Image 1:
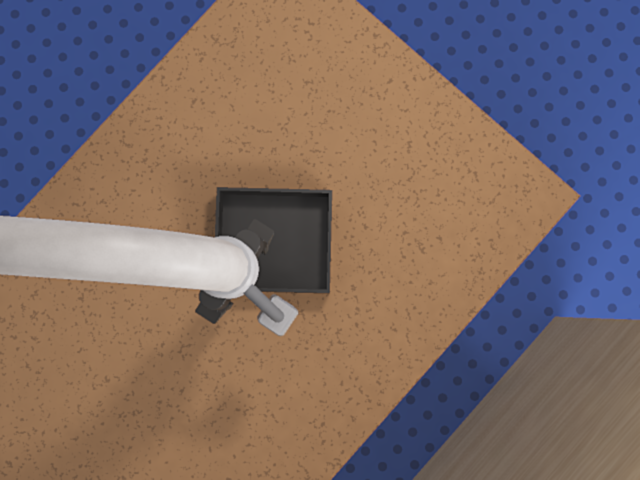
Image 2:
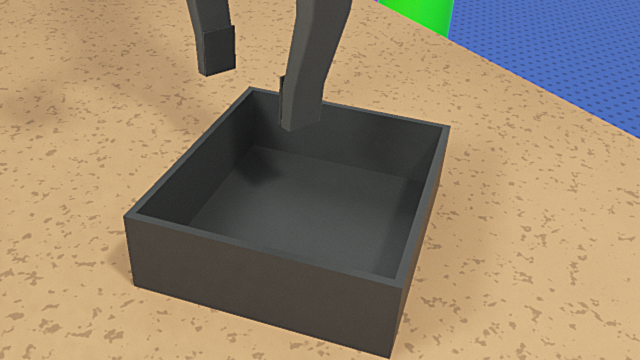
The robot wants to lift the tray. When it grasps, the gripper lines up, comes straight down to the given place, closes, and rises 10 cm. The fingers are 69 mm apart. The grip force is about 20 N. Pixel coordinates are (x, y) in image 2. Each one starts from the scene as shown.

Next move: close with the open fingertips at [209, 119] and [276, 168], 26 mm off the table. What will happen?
It's held firmly, and lifts cleanly.

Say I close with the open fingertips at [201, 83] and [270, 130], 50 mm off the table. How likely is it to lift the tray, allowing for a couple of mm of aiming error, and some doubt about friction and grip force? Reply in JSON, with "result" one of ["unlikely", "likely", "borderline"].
{"result": "unlikely"}

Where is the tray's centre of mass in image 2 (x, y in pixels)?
[306, 208]
